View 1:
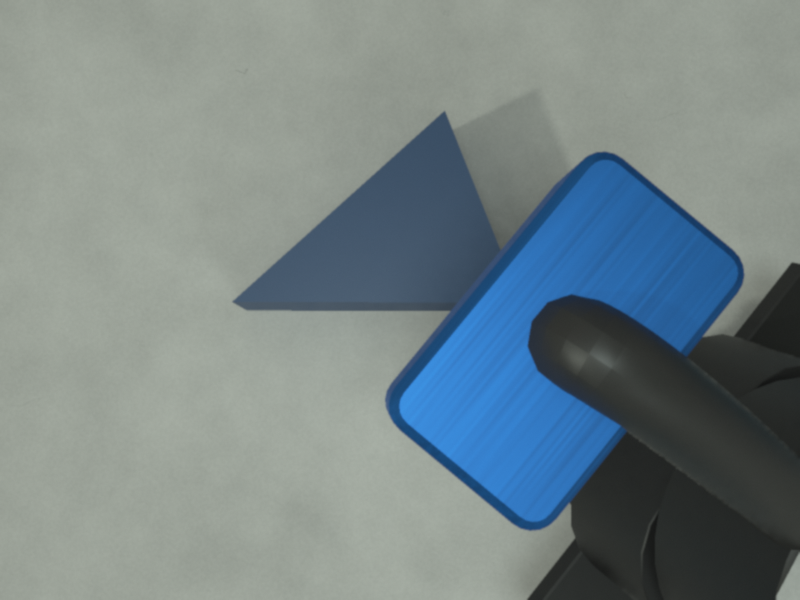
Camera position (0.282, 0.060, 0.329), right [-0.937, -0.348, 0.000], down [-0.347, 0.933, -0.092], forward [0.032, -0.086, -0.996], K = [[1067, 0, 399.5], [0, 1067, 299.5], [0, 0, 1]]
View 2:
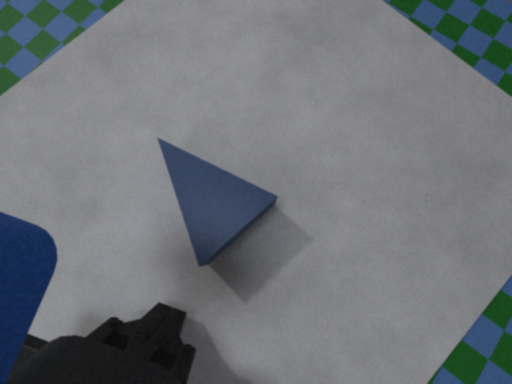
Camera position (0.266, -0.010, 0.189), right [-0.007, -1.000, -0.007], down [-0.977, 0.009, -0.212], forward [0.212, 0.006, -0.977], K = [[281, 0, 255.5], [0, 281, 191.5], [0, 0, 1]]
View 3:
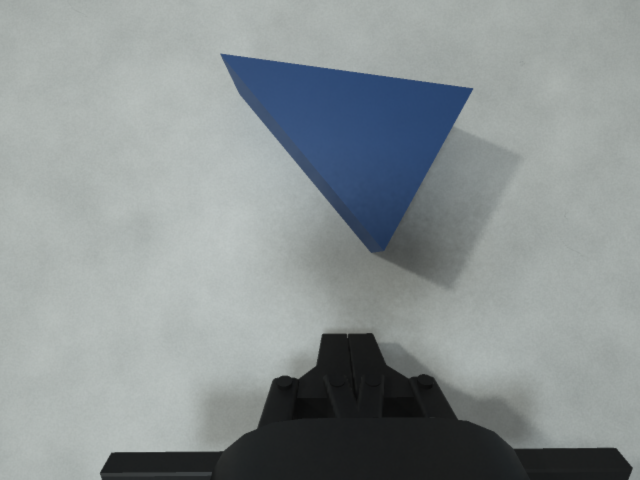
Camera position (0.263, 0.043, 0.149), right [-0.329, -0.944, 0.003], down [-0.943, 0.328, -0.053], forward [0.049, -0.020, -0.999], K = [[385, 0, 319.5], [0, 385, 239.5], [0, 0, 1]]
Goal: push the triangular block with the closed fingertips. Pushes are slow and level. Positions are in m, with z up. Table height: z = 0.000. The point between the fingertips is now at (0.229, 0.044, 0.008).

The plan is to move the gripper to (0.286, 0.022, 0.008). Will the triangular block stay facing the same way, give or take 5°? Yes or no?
No

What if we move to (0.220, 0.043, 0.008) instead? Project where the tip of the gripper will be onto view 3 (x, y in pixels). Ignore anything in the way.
(357, 373)

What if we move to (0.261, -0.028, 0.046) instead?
(568, 181)

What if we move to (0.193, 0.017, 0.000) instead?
(443, 412)

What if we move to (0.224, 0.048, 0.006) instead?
(340, 364)

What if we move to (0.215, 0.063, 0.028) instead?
(308, 429)
